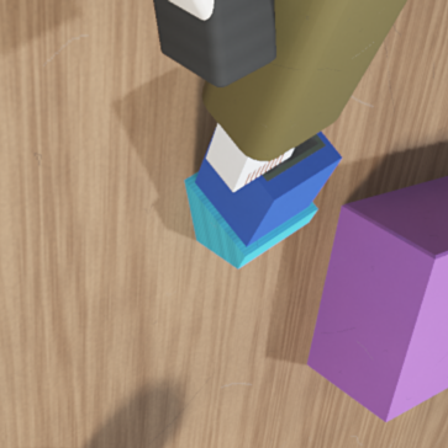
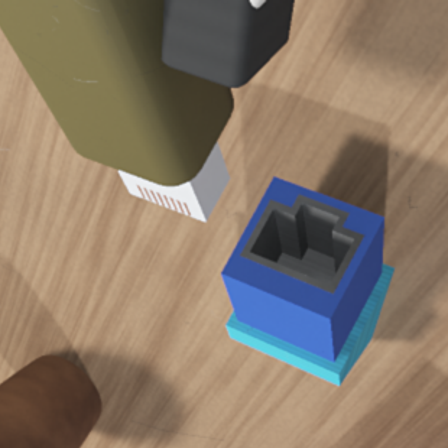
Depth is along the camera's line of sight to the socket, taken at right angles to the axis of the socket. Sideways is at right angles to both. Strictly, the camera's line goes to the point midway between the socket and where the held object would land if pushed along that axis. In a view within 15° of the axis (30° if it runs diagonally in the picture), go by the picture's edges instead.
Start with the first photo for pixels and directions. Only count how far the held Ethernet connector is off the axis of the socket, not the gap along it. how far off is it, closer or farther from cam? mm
closer, 14.8 mm
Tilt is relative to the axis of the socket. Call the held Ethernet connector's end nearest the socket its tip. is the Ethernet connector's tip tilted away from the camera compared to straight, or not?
yes
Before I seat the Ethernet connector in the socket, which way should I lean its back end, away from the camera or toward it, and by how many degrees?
Away from the camera, by 2 degrees.
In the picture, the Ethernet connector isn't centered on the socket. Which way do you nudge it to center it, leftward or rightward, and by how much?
Rightward, 3.5 mm
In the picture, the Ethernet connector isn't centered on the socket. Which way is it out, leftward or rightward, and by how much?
Leftward, 3.5 mm
